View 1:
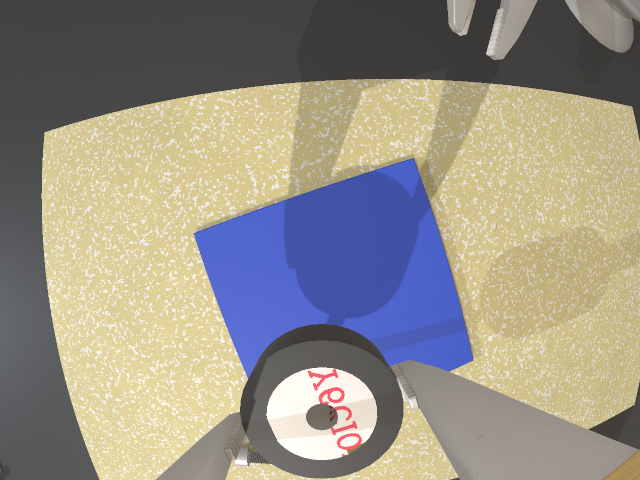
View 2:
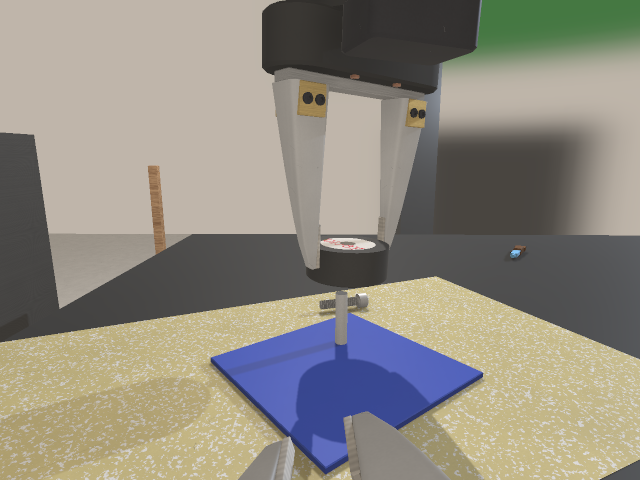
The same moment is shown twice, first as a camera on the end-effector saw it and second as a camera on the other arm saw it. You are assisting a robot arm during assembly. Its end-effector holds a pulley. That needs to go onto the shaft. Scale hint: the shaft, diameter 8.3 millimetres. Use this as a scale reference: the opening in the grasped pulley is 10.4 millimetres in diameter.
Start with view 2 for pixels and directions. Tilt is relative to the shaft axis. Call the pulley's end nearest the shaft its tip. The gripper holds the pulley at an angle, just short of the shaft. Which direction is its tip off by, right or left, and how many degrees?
Left, 1.9 degrees
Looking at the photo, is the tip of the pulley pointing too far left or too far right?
It's pointing too far left.
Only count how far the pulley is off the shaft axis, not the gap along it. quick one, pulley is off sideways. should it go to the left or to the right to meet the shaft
to the left
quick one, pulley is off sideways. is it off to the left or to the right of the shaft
to the right
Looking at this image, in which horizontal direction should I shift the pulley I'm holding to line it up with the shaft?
To the left.
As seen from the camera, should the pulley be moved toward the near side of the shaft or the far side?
far
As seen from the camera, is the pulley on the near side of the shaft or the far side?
near
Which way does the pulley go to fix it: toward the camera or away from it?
Away from the camera, 3.9 mm.
